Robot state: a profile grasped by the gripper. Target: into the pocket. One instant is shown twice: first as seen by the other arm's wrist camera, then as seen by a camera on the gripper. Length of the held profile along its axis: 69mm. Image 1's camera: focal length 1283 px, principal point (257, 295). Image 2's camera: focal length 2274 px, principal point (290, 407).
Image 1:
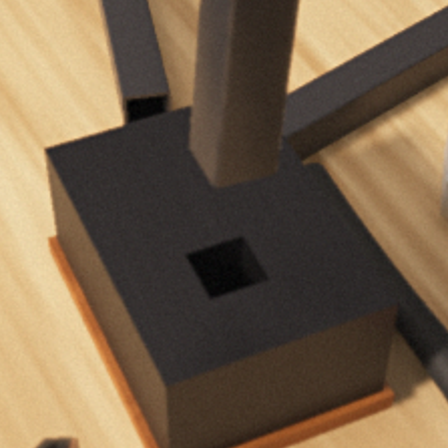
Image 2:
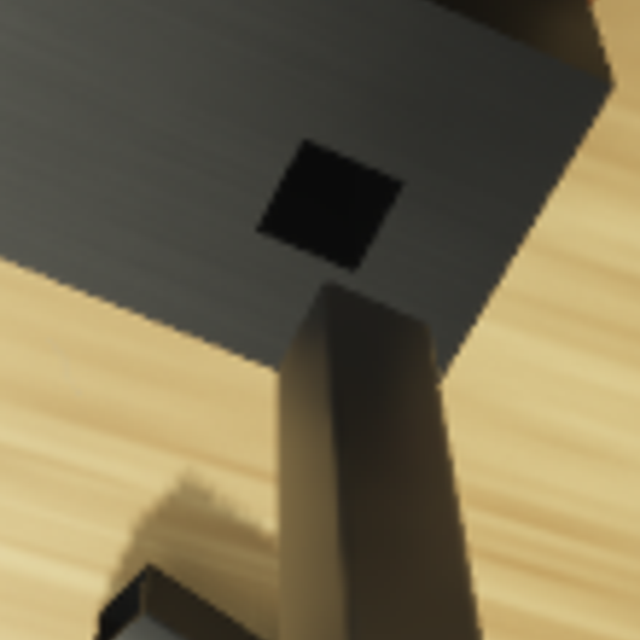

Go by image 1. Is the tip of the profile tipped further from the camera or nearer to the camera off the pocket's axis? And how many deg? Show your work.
If it were straight, the profile would be seen about 46° from end-on
It's seen about 49° from end-on
Its back end leans 49 - 46 = 3° further from the camera, so its tip points nearer to the camera
So: Nearer, 3 deg
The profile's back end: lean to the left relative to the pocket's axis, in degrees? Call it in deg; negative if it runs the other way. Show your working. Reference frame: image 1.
Tip at (232, 159)
20 mm back along its center line: (244, 45)
If it were straight, that would be at (234, 51)
The difference has a component of 10.4 px to the right
At about 7.5 px/mm, that's 10.4 / 7.5 = 1.4 mm
Its back end leans asin(1.4 / 20) = 4° that way, so its tip points to the left
So: -4
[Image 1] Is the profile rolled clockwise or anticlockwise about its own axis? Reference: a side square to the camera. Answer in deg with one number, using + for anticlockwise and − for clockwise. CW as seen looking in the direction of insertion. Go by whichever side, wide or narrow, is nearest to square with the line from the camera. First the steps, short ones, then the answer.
Across its tip, its midline runs from (200, 166) to (263, 152)
Square to the camera, that would run from (198, 155) to (266, 162)
So it's rolled about 28° anticlockwise
So: 28
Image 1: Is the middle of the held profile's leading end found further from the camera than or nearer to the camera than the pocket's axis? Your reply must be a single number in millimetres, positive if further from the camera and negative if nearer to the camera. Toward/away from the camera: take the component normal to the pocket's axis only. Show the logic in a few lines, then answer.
Image 1: tip at (232, 159), pocket at (226, 267)
Image 2: tip at (352, 353), pocket at (329, 206)
Let g be the gap along the axis, d the offset away from image 1's camera, and s the offset to the right in image 1
s ≈ 0.7 mm
In image 1 it looks 15.6 mm out along the axis: 0.65 g + 0.76 d = 15.6
In image 2 it looks 12.1 mm out along the axis: 0.44 g - 0.71 d - 0.55 s = 12.1
Solving: g = 25.8 mm, d = -1.6 mm
So: -1.6
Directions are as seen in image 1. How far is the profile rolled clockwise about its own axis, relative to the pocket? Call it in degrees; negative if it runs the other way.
1
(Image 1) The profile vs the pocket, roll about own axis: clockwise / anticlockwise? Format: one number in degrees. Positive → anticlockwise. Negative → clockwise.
-1
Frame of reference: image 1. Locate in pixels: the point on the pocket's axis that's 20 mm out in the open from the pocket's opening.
(227, 179)
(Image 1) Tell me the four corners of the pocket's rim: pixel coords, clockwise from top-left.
(184, 254), (242, 235), (269, 279), (210, 299)
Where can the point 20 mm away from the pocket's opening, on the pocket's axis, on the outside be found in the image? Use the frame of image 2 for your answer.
(333, 311)
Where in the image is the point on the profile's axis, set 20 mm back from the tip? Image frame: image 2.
(362, 464)
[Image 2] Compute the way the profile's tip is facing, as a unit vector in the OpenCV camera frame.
[-0.01, -0.44, 0.90]
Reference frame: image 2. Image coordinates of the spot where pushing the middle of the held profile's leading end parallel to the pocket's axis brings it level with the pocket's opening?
(346, 214)
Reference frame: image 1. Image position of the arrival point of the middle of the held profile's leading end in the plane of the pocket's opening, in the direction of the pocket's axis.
(231, 274)
